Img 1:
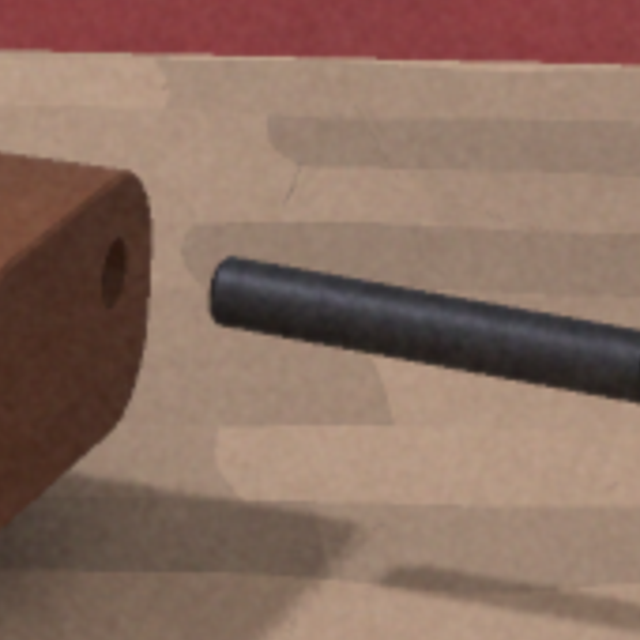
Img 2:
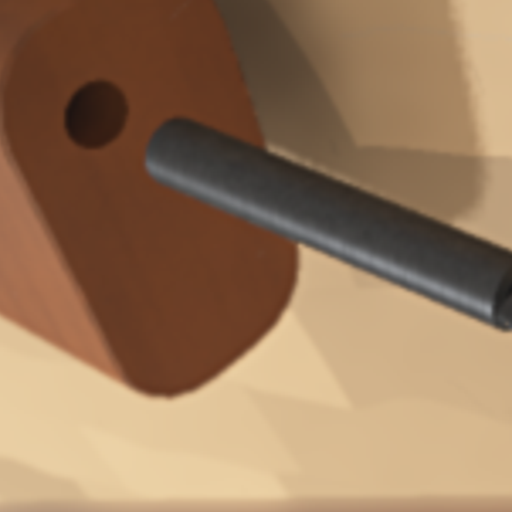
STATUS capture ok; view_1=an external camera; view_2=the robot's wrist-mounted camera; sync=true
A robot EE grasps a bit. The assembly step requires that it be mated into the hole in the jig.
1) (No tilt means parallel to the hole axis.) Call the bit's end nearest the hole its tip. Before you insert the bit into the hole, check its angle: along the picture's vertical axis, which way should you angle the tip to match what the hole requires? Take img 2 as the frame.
Up
